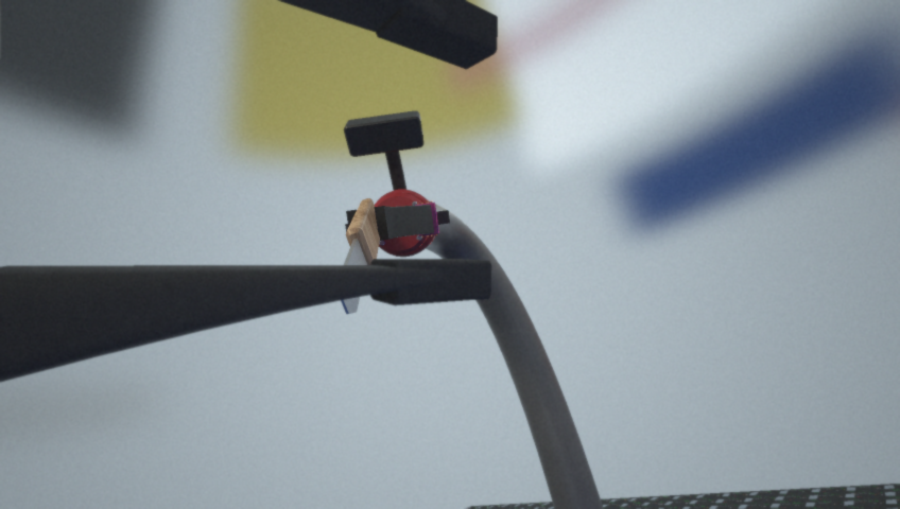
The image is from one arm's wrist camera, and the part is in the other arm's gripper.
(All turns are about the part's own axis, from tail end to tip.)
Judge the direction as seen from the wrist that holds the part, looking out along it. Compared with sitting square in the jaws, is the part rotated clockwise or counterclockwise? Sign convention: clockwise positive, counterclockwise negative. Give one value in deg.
+8
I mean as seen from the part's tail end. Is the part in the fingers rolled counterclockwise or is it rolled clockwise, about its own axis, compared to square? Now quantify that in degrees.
8° clockwise
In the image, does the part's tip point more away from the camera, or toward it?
toward
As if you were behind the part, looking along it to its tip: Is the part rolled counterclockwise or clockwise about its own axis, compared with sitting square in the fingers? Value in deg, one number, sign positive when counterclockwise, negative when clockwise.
-8
